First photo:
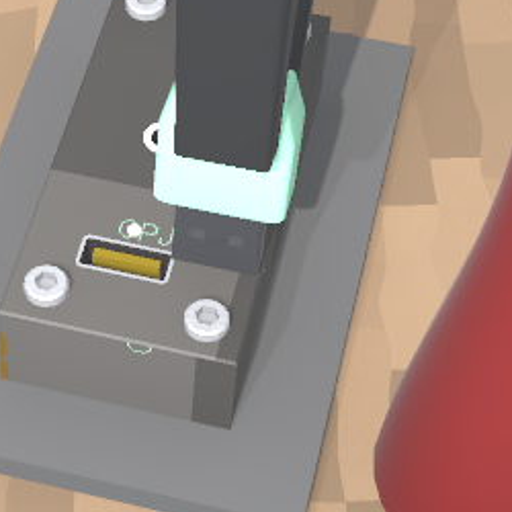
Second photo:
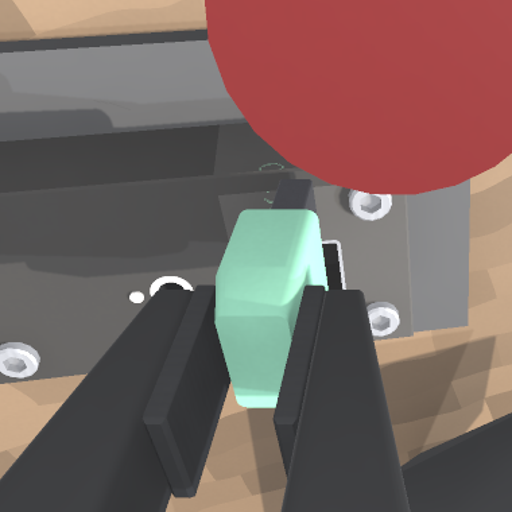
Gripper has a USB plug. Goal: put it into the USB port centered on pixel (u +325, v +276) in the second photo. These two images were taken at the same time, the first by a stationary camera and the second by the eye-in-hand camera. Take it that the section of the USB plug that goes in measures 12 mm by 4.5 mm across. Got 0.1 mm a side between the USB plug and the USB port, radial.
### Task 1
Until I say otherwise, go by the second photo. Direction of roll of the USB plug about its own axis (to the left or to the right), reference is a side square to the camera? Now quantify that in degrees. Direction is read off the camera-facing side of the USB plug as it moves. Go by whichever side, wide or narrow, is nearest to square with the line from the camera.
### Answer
Left, 20°

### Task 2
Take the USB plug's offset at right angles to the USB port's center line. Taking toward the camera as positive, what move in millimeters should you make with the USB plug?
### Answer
-12.3 mm

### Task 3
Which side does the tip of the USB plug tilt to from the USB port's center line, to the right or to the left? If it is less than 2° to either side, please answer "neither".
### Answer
Right
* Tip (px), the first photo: (216, 257)
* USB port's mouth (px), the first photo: (125, 259)
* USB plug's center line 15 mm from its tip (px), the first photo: (225, 174)
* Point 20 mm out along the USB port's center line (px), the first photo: (127, 165)
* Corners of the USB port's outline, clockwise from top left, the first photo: (87, 237), (172, 255), (164, 281), (78, 263)
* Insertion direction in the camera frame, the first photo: [0.01, 0.61, 0.79]
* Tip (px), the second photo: (301, 215)
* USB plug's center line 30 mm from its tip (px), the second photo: (262, 358)
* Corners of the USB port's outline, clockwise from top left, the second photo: (305, 245), (336, 242), (344, 305), (315, 308)
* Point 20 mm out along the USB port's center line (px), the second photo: (333, 362)
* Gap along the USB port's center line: 1.8 mm
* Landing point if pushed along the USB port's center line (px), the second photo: (301, 209)
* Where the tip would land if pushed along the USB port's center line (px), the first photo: (215, 266)

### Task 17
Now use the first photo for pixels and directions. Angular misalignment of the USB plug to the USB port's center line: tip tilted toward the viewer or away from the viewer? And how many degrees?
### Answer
Toward, 10°
